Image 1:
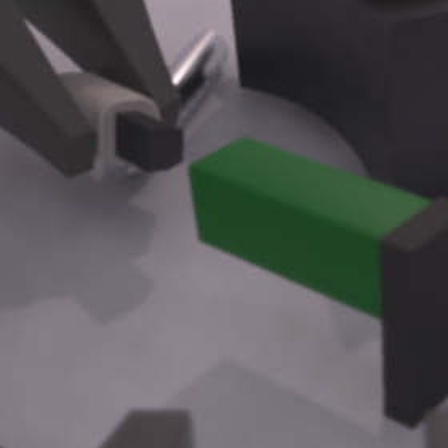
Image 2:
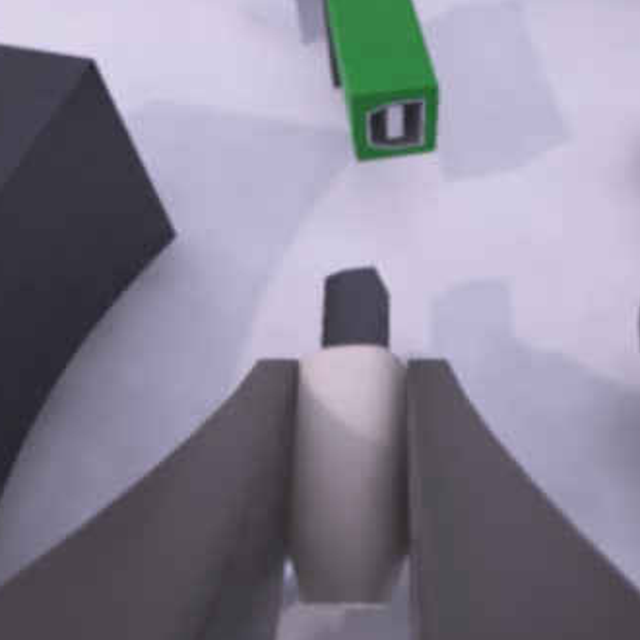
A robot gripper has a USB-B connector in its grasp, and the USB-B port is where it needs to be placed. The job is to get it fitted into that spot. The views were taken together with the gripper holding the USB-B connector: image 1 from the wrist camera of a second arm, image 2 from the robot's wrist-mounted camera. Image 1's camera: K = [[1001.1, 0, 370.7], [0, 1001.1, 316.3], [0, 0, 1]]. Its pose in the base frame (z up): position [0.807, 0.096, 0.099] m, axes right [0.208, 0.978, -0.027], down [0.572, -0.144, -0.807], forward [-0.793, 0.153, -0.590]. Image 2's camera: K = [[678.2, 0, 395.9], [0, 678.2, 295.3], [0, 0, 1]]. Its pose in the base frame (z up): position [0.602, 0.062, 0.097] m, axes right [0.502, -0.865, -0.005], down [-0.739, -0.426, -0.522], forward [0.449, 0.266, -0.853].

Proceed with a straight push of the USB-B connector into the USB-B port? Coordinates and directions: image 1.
Not yet. Swing the USB-B connector's back end 3.3° toward the bottom of the picture and 10.1° to the near side, pivoting on its tip. Turn it 13.8° clockwise, as seen from its back end. Shift the USB-B connector 2.8 mm toward the bottom of the picture and 10.1 mm to the near side. Then push it straight in.
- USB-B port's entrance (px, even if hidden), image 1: x=223, y=189
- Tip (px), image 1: x=166, y=149
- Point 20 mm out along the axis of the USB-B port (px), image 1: x=137, y=155
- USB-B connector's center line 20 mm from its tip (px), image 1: x=110, y=121
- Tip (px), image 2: x=356, y=282
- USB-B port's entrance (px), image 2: x=395, y=125
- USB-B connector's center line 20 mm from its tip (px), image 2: x=352, y=424
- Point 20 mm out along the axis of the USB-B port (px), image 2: x=421, y=230
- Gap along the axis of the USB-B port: 24.2 mm
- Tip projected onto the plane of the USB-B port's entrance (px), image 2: x=334, y=153
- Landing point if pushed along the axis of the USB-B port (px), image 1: x=267, y=187
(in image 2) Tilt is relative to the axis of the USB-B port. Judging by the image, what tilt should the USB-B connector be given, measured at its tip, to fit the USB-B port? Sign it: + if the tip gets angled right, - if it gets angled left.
-10.3°
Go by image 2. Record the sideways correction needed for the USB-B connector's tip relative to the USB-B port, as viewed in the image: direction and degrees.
Left, 10.3°
